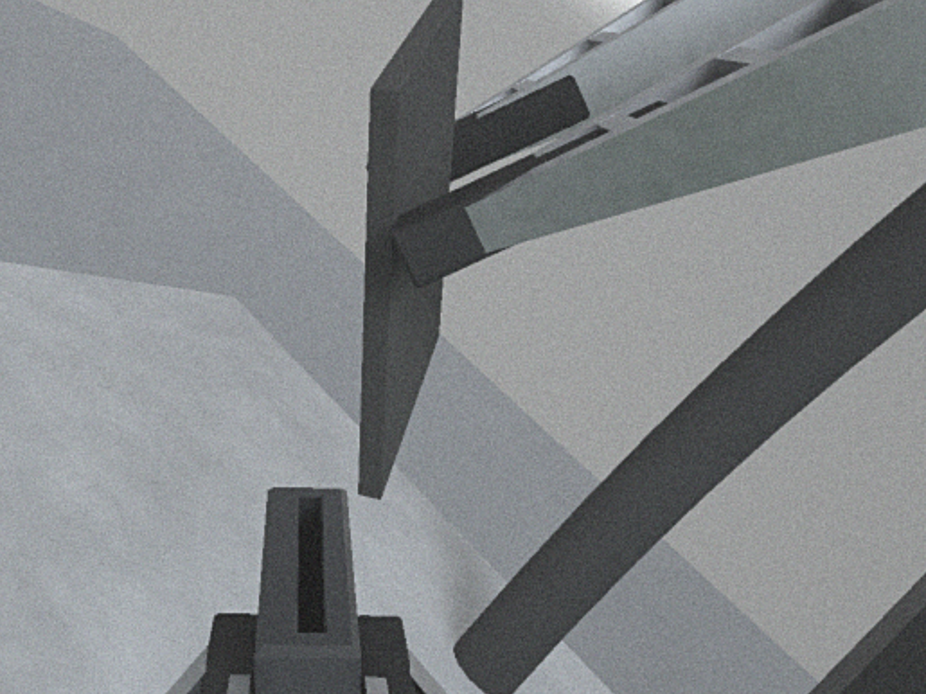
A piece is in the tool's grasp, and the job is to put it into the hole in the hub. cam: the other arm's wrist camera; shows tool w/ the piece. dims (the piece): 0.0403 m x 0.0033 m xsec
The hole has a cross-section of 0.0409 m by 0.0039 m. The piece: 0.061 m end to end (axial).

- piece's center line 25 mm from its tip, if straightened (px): (405, 249)
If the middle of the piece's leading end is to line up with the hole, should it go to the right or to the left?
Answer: left
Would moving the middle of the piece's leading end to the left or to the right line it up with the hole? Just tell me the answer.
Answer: left
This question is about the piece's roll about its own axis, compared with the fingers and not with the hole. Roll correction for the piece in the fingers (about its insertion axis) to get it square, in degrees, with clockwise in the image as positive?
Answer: -17.7°
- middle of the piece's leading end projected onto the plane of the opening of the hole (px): (400, 563)
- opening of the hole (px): (310, 555)
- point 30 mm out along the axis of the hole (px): (310, 377)
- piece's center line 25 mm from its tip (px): (410, 269)
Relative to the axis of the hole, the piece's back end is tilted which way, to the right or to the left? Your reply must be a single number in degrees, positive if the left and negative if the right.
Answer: -0.9
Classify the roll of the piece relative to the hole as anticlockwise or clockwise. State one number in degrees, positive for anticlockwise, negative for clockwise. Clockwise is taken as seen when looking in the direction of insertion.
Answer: -17.7
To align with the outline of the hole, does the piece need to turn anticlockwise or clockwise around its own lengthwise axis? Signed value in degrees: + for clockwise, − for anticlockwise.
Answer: -17.7
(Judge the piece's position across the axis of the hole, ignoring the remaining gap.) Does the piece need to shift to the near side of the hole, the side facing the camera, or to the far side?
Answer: far
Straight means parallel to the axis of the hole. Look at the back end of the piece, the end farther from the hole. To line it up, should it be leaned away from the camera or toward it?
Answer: Away
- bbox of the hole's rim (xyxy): [297, 495, 324, 631]
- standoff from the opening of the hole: 26.0 mm
